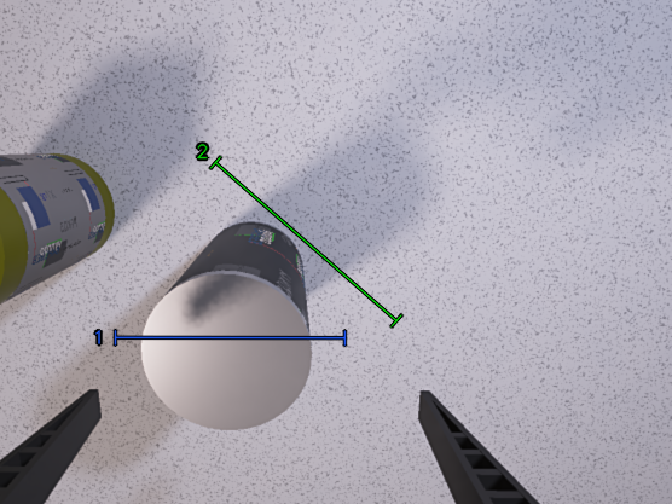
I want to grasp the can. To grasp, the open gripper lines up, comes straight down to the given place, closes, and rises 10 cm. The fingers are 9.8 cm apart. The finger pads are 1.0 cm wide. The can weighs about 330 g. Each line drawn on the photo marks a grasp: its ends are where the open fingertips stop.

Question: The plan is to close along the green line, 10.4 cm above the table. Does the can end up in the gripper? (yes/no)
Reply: no
